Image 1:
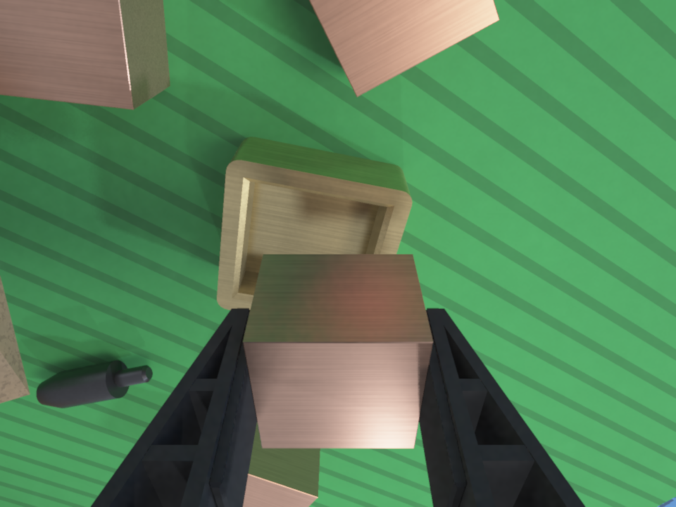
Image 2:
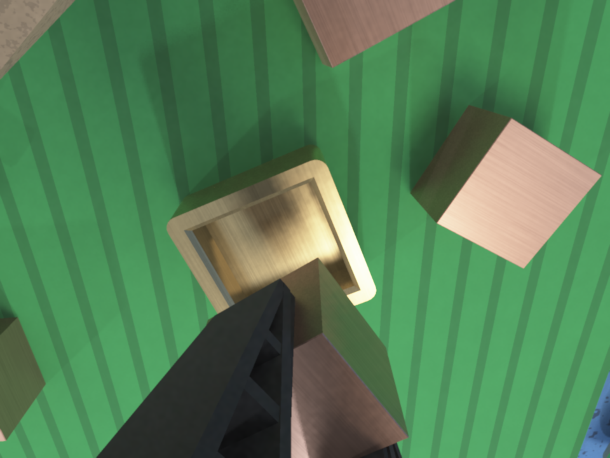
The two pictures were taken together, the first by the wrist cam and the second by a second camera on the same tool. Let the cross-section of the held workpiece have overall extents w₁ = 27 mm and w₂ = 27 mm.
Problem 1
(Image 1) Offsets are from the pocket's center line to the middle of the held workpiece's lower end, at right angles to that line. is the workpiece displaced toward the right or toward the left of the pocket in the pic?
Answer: toward the right
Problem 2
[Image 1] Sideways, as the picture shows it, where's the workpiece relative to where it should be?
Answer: Too far right
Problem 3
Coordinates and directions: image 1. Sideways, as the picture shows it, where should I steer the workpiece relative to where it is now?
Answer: Further left
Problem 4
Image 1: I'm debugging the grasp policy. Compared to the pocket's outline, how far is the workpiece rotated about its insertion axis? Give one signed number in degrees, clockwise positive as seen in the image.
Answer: -11°
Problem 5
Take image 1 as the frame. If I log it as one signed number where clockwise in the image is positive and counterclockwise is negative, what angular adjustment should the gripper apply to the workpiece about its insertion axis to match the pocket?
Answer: 11°
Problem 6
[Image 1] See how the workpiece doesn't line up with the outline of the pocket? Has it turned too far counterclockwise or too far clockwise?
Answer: counterclockwise
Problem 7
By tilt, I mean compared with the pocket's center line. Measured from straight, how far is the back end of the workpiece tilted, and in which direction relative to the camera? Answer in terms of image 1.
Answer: 4°, away from the camera
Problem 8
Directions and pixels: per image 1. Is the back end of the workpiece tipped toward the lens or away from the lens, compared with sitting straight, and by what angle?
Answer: Away from the lens, 4°
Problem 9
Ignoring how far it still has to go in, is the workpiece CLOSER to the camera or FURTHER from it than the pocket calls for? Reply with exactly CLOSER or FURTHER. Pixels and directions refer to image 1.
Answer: CLOSER
